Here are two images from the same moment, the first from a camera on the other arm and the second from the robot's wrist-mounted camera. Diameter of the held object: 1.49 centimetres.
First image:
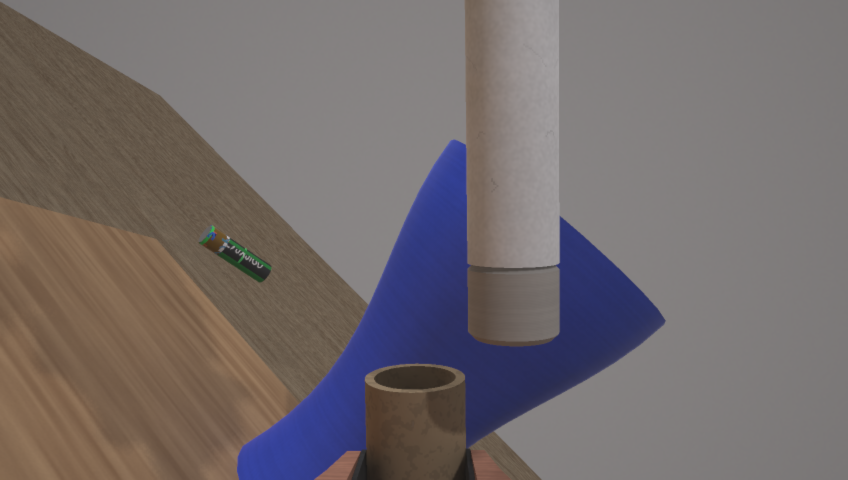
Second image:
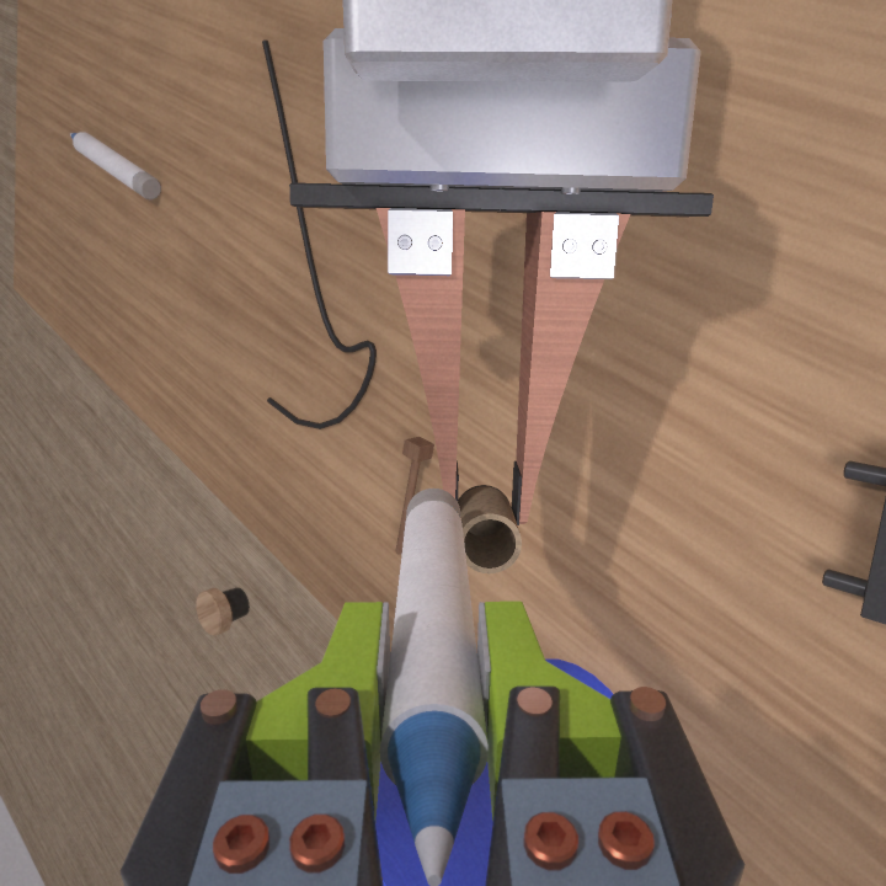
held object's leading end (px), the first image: (513, 337)
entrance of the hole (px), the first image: (414, 377)
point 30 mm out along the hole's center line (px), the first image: (412, 217)
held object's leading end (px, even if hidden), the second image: (433, 513)
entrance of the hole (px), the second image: (489, 544)
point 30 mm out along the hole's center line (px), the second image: (499, 586)
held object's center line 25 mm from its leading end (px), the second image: (433, 545)
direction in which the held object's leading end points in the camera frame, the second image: [-0.01, -0.23, 0.97]
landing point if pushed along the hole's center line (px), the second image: (433, 501)
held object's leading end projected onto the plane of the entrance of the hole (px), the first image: (513, 398)
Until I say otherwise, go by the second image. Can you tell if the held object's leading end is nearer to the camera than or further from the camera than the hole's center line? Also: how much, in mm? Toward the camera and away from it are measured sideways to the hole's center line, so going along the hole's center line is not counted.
15 mm nearer
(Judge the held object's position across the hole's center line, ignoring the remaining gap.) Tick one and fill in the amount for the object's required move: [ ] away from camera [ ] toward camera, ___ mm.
Away from camera, 15 mm
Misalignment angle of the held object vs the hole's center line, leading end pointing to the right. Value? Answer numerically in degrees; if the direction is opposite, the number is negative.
0
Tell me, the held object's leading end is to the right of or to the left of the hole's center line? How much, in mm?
15 mm left
